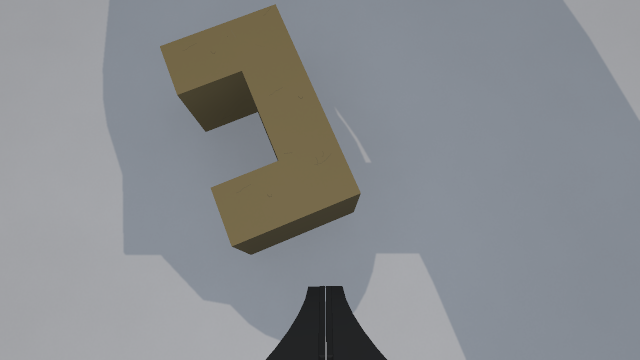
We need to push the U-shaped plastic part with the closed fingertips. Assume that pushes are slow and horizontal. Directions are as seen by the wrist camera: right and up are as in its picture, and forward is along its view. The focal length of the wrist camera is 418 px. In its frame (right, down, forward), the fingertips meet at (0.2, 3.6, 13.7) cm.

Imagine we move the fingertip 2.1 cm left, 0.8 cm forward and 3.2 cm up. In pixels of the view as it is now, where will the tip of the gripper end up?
(266, 193)

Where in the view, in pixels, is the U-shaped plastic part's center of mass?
(271, 131)

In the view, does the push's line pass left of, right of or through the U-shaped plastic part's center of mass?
Left of it

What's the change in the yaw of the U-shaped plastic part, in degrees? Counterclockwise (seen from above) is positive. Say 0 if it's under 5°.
-11

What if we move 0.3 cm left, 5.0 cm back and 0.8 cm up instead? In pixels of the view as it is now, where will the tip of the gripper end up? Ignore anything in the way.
(316, 316)

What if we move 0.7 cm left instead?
(303, 291)

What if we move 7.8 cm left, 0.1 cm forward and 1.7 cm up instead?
(89, 238)

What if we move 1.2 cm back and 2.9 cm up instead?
(326, 203)

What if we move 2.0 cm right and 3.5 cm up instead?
(385, 184)
